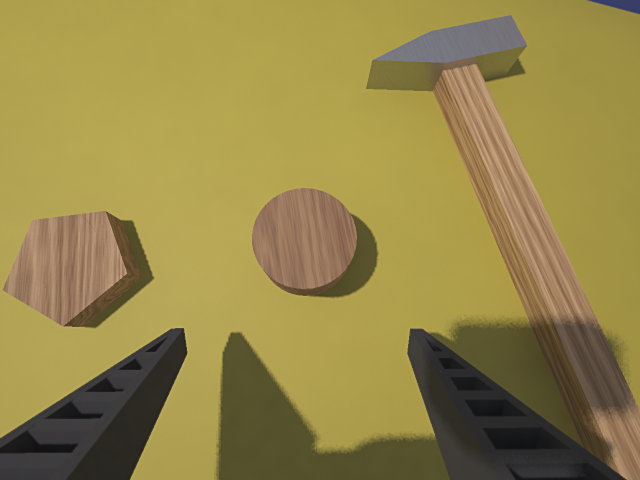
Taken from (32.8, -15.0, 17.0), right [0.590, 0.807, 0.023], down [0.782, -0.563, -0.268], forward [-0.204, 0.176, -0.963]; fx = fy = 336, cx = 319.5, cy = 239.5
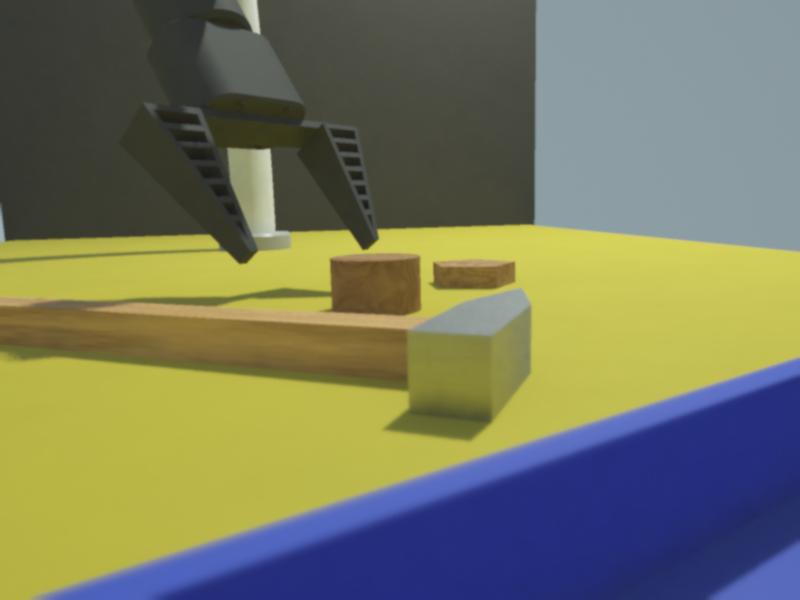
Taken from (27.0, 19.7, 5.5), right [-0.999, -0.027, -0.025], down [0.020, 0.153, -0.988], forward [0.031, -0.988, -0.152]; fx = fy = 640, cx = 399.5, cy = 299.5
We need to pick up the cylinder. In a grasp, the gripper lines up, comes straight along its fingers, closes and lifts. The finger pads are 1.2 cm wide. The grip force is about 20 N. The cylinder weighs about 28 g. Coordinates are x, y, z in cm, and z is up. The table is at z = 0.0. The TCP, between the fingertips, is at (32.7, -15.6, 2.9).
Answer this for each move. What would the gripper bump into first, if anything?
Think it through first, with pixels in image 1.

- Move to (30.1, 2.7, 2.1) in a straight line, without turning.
Path of the gripper's tip: (298, 340) to (550, 89)
Height above the table: 2.9 cm to 2.1 cm
After 4.2 cm, a finger hits the cylinder at (264, 271).
Answer: The cylinder
